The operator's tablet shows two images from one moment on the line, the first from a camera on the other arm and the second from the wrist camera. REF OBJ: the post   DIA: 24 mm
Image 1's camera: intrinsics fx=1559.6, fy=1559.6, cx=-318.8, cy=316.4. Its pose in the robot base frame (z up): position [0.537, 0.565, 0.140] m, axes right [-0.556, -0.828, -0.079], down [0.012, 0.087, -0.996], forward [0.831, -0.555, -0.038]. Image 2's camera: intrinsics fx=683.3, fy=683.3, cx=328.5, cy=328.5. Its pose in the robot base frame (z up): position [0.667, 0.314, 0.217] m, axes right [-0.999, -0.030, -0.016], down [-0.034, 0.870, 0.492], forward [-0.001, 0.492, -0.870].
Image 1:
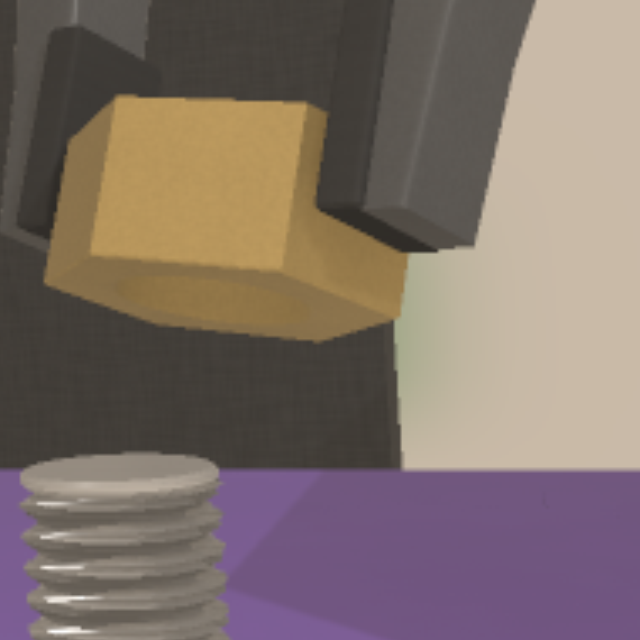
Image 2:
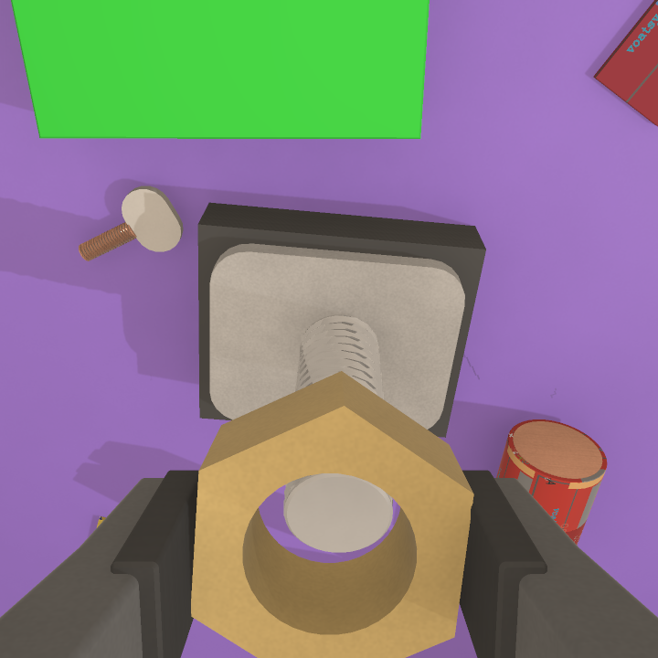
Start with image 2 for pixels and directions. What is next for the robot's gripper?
Tilt the held part's rear end 19.3° to the far side, pivoting on its leading end. Shift the held part 1.7 mm right and 22.7 mm to the far side. Then slide it straight on.
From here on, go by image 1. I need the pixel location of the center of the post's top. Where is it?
(117, 467)
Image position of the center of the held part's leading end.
(211, 301)
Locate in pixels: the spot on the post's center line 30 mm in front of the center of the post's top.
(99, 217)
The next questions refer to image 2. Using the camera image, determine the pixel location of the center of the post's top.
(338, 516)
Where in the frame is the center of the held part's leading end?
(329, 496)
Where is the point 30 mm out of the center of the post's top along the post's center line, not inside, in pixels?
(337, 643)
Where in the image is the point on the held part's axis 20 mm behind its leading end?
(329, 554)
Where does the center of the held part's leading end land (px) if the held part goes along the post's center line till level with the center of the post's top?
(330, 430)
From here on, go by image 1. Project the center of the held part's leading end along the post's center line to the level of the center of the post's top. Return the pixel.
(220, 441)
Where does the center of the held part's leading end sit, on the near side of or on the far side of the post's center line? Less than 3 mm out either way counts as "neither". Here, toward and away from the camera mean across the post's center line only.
far side
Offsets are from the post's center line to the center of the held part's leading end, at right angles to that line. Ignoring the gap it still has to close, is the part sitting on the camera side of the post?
No
